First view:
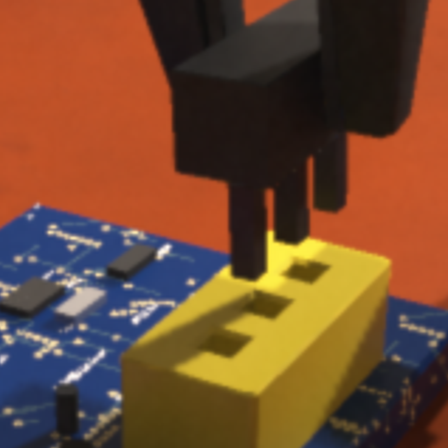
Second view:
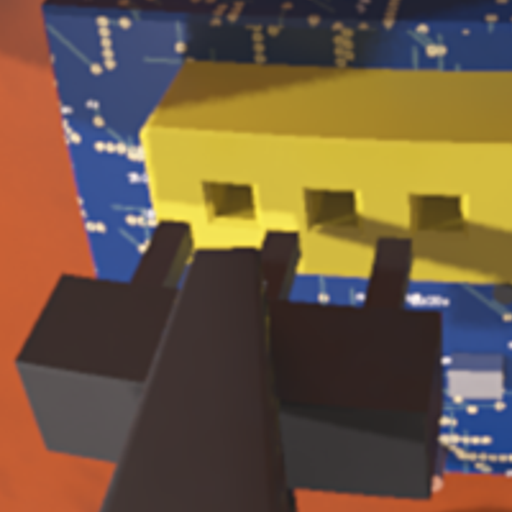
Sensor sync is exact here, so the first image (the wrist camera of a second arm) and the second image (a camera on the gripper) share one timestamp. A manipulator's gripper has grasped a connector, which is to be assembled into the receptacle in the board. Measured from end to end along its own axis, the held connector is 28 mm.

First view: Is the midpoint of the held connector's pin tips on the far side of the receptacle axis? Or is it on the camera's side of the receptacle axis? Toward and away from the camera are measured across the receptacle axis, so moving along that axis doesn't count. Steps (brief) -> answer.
The first view: leading end at [291, 239], receptacle at [263, 304]
The second view: leading end at [284, 242], receptacle at [333, 212]
Let g be the gap along the axis, d the offset away from the first view's camera, and s the offset to the right in the first view
s ≈ 3.5 mm
In the first view it looks 8.8 mm out along the axis: 0.88 g + 0.47 d = 8.8
In the second view it looks -4.1 mm across the axis (right is positive): -0.73 d - 0.68 s = -4.1
Solving: g = 8.7 mm, d = 2.4 mm
=> Far side
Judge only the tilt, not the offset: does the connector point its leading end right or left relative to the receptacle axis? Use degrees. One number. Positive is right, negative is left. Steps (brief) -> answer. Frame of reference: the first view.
Leading end at [291, 239]
20 mm back along its center line: [290, 96]
If it were straight, that would be at [297, 97]
The difference has a component of 7.1 px left
At about 7.82 px/mm, that's 7.1 / 7.82 = 0.9 mm
Its tail end leans asin(0.9 / 20) = 3° that way, so its leading end points right
=> 3
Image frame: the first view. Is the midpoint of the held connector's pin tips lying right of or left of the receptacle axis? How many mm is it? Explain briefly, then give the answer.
Leading end at [291, 239], receptacle at [263, 304]
Gap along the axis ≈ 8.8 mm
Pushed straight in, it lands at [289, 297]
Its miss has a component of 25.4 px right
Scale that way ≈ 7.29 px/mm
Offset = 25.4 / 7.29 = 3.5 mm
=> 3.5 mm right
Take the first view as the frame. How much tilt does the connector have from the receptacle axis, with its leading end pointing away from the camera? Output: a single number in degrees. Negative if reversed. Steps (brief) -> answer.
Leading end at [291, 239]
20 mm back along its center line: [290, 96]
If it were straight, that would be at [297, 97]
The difference has a component of 1.1 px away from the camera
At about 2.85 px/mm, that's 1.1 / 2.85 = 0.4 mm
Its tail end leans asin(0.4 / 20) = 1° that way, so its leading end points towards the camera
=> -1
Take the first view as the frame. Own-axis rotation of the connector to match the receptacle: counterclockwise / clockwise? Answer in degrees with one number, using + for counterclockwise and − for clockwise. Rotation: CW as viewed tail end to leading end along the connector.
1
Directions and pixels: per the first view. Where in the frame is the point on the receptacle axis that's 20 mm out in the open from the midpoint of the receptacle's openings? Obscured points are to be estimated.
[267, 167]
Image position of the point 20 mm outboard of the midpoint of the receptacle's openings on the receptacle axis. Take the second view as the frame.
[298, 328]
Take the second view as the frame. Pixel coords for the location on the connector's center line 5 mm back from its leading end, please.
[274, 272]
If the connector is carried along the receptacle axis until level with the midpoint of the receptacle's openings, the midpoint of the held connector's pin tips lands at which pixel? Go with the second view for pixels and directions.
[300, 195]
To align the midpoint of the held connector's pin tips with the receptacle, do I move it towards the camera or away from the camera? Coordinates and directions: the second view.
Away
